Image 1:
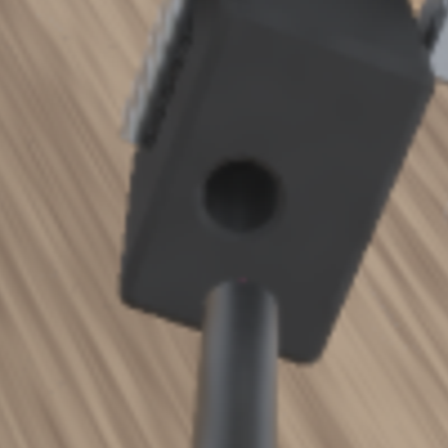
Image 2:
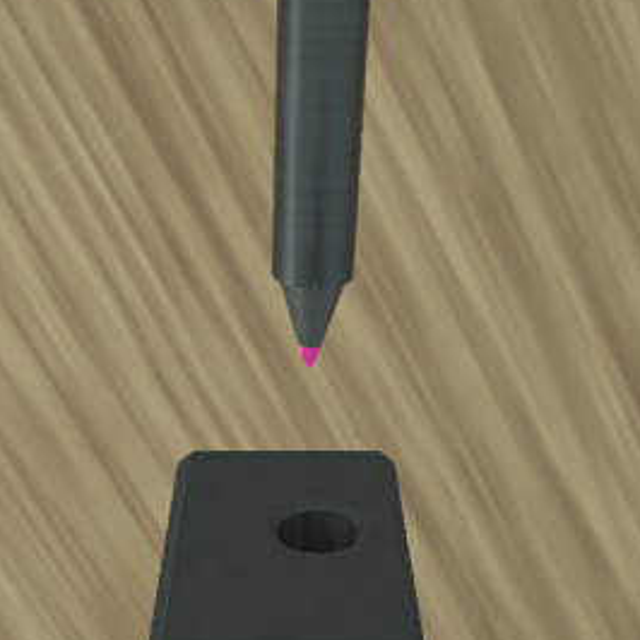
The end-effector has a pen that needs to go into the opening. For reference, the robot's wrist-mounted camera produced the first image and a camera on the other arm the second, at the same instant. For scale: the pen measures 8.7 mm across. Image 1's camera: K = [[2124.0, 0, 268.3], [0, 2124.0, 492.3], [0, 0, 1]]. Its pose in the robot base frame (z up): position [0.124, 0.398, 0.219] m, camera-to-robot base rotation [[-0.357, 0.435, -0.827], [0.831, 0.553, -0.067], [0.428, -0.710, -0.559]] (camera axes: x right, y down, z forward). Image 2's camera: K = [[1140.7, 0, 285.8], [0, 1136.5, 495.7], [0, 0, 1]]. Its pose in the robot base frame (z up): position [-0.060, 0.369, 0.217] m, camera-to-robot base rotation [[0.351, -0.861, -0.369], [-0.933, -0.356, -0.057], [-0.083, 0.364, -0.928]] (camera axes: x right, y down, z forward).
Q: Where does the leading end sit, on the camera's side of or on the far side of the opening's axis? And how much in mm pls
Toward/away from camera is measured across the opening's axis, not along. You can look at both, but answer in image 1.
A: 3.4 mm to the far side

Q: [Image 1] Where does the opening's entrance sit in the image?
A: (240,199)

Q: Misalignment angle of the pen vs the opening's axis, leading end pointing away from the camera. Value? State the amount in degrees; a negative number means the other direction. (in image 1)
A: 0

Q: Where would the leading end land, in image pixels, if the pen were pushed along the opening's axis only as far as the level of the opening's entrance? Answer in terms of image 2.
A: (307,510)

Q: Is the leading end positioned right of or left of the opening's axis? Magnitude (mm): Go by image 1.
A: 0.1 mm left

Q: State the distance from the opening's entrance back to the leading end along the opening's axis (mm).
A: 18.8

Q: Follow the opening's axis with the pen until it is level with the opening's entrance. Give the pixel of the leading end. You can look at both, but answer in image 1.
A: (240,224)

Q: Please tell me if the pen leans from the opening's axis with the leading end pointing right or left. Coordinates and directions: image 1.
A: Right

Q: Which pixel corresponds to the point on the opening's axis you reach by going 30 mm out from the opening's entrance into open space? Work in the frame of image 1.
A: (243,289)

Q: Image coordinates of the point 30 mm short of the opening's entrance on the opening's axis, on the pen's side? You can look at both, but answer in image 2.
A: (322,279)

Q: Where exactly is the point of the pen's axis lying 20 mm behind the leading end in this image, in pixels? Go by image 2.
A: (316,183)

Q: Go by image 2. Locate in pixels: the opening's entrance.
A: (317,525)

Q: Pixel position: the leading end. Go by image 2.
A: (309,365)

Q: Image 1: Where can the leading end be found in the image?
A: (242,280)

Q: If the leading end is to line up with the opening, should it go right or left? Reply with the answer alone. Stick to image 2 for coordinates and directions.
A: Right

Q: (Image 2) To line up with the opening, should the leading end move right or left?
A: Right
